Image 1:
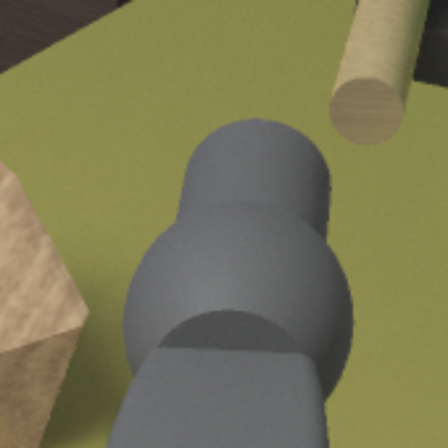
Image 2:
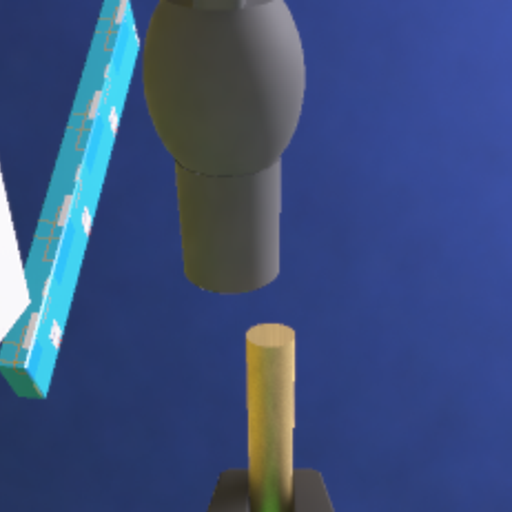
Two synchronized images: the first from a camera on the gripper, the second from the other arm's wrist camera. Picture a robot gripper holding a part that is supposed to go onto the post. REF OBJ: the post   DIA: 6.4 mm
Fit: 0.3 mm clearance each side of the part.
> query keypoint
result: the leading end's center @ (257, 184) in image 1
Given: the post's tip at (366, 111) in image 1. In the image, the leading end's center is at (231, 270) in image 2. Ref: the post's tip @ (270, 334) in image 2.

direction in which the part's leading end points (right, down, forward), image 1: [0.10, -0.61, 0.79]
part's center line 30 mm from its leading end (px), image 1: (231, 373)
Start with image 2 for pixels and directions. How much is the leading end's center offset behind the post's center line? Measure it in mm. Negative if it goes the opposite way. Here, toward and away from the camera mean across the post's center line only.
9
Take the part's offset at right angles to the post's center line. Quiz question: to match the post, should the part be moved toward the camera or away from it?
Toward it
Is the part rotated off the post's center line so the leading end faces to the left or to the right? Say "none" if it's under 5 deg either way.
none
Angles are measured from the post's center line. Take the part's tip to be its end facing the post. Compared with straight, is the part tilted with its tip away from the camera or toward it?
It's tilted with its tip away from the camera.
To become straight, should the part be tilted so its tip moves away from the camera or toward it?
It should be tilted so its tip moves toward the camera.
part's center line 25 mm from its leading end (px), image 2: (223, 57)
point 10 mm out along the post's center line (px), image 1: (352, 165)
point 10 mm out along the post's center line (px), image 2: (270, 258)
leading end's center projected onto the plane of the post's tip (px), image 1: (266, 158)
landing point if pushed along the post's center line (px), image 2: (233, 305)
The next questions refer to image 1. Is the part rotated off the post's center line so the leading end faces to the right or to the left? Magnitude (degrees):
left, 5 deg
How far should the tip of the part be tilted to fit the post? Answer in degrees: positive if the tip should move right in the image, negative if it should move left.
+5°
